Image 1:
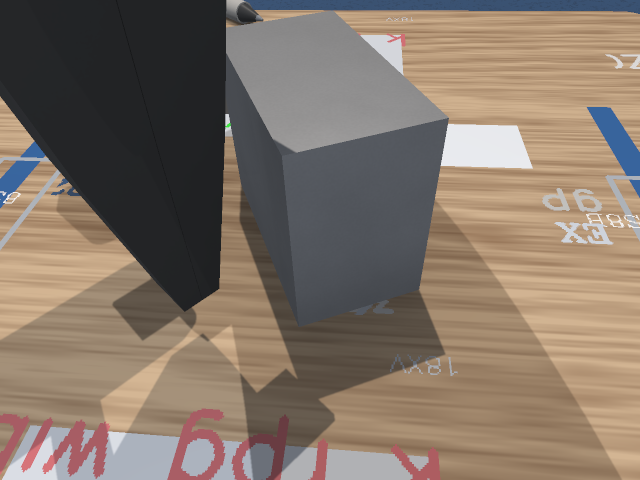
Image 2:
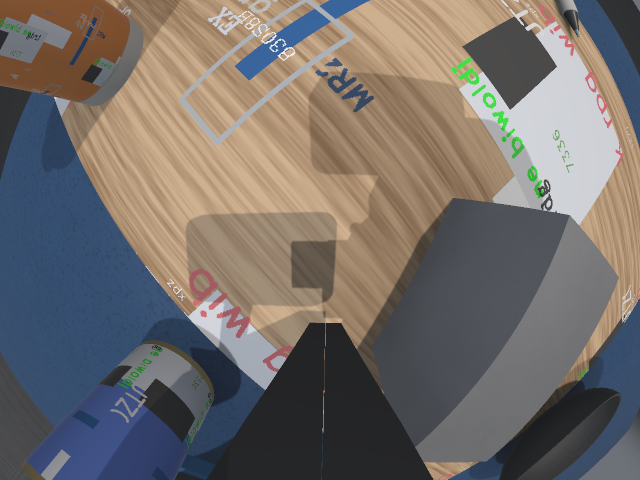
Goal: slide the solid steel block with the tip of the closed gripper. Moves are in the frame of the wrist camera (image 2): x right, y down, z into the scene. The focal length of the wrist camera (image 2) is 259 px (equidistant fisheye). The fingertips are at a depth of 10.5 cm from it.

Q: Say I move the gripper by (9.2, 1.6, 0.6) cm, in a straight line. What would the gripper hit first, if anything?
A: The solid steel block
